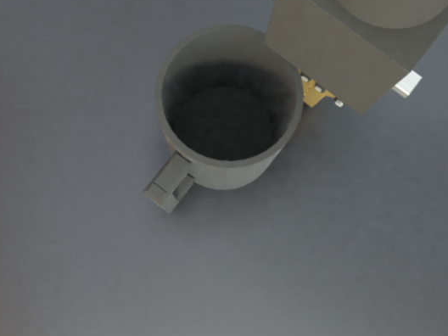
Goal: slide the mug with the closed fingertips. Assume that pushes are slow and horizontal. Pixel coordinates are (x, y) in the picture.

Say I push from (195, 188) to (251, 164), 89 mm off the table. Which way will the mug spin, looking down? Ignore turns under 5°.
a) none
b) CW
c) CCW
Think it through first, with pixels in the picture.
In the picture, it goes mostly right.
The center of mass is at (218, 128). Projected to the push's height, it's at (220, 109).
The push's line passes below the center of mass.
Pushing right, below the center of mass, turns it counterclockwise.
Answer: c
